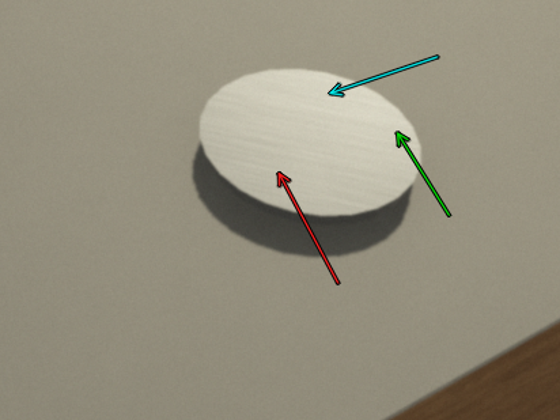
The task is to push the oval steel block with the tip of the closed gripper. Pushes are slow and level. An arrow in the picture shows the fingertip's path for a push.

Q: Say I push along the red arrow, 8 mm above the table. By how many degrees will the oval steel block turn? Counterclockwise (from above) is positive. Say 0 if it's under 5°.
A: -20
